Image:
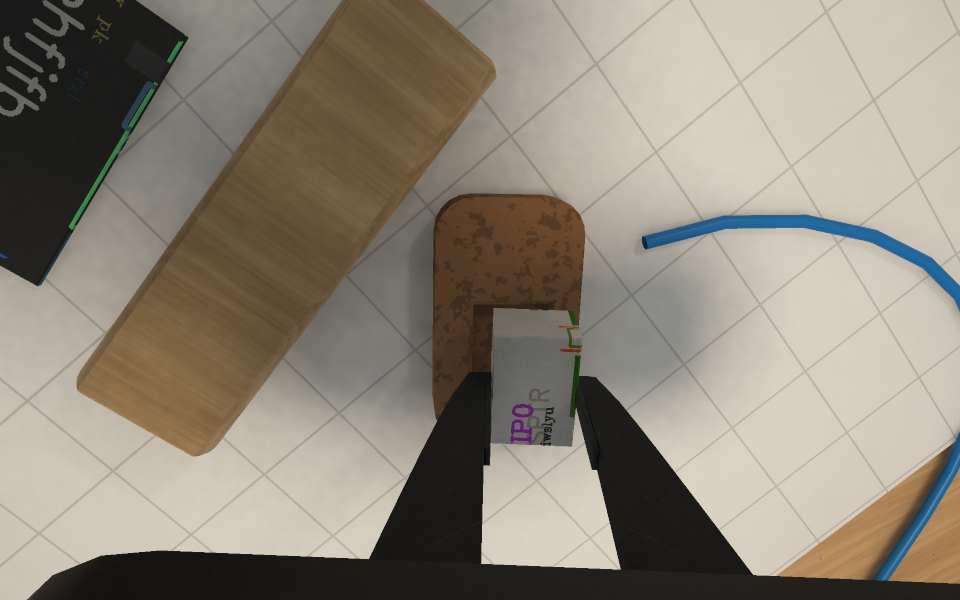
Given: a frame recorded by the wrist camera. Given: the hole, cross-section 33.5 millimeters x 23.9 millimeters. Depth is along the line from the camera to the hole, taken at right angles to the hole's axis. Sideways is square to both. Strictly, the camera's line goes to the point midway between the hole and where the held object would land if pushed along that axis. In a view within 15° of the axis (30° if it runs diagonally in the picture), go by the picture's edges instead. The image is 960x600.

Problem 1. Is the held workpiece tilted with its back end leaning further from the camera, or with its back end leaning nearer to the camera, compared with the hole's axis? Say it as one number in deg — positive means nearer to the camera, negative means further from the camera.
0
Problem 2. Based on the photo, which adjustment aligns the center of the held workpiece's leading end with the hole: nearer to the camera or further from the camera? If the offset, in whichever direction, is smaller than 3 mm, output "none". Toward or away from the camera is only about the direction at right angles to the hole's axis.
none
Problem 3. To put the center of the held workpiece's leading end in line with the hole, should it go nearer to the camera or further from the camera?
Further
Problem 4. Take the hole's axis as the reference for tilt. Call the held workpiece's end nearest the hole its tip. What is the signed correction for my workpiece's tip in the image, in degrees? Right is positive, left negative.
-10°
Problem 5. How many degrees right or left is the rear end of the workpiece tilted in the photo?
10° left.
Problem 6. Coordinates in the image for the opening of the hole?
[510, 356]
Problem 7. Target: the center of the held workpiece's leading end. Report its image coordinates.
[529, 359]
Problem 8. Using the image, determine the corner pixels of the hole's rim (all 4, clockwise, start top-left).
[474, 305], [549, 305], [544, 404], [471, 406]
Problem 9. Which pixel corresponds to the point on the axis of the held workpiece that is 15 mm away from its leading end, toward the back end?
[532, 383]
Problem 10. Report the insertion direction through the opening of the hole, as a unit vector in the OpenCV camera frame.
[-0.13, -0.26, 0.96]
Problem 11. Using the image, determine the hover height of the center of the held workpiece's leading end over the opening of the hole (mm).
13.3
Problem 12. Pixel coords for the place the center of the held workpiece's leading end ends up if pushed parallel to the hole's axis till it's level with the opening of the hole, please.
[521, 345]
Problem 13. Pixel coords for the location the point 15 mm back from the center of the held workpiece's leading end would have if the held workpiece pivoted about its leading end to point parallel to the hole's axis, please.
[541, 379]
